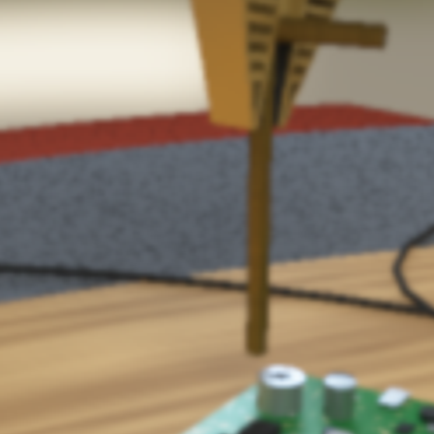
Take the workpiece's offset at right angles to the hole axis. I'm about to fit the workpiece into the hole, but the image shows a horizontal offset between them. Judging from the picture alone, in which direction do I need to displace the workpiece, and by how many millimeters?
Right, 6 mm.

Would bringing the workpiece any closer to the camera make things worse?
No

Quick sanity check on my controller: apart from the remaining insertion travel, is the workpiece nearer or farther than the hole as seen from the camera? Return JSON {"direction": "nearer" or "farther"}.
{"direction": "farther"}

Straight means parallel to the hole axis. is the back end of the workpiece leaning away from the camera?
no

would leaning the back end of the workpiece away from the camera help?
yes
